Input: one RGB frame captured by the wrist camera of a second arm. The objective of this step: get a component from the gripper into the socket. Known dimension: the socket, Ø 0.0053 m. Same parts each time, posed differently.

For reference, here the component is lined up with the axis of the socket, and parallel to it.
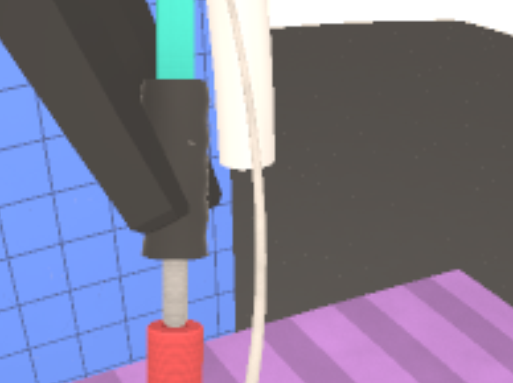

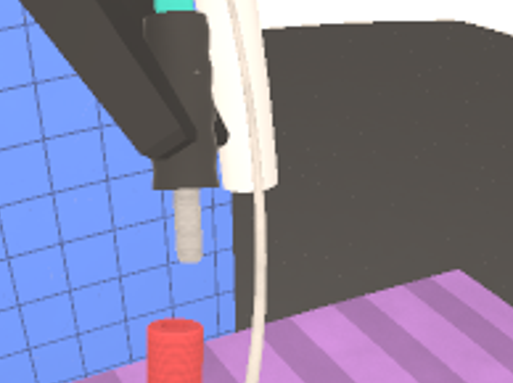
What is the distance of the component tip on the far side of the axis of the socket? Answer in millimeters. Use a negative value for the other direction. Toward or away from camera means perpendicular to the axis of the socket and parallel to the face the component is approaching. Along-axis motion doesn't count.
-1
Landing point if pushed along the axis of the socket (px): (189, 326)
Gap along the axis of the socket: 12 mm

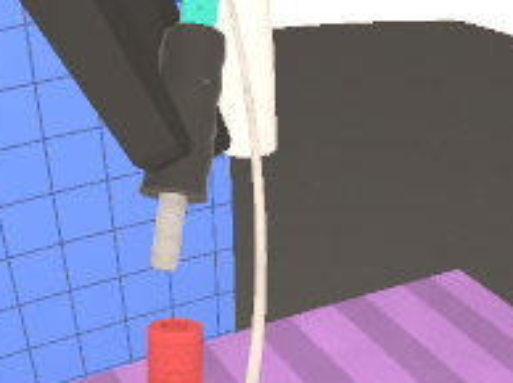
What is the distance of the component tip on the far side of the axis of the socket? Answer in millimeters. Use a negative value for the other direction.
-6
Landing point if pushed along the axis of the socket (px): (163, 335)
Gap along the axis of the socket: 12 mm
